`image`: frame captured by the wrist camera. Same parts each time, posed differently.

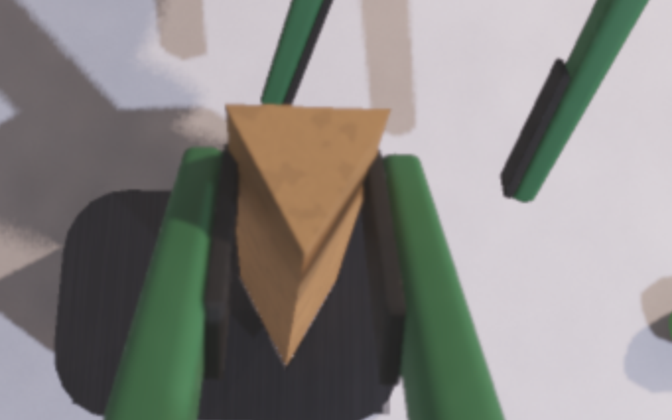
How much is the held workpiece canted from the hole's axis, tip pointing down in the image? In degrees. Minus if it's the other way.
+8
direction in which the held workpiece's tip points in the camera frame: [-0.02, 0.46, 0.89]

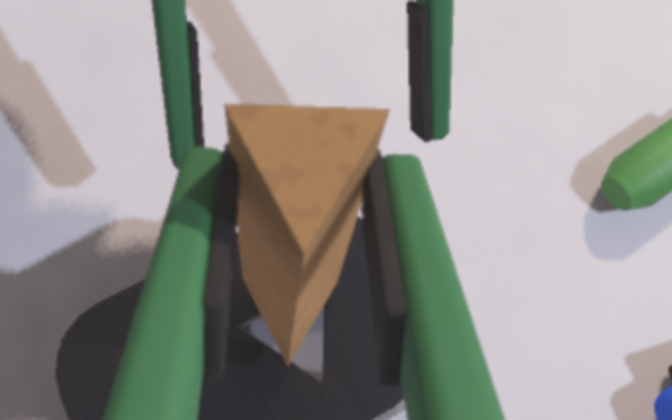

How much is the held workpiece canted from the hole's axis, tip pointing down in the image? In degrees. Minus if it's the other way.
0
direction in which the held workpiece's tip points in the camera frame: [-0.01, 0.46, 0.89]

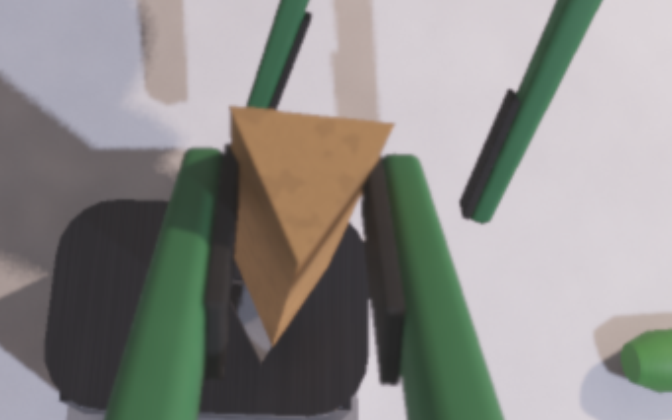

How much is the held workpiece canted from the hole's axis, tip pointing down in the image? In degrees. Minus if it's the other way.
-2
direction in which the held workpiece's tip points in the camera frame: [-0.04, 0.42, 0.91]
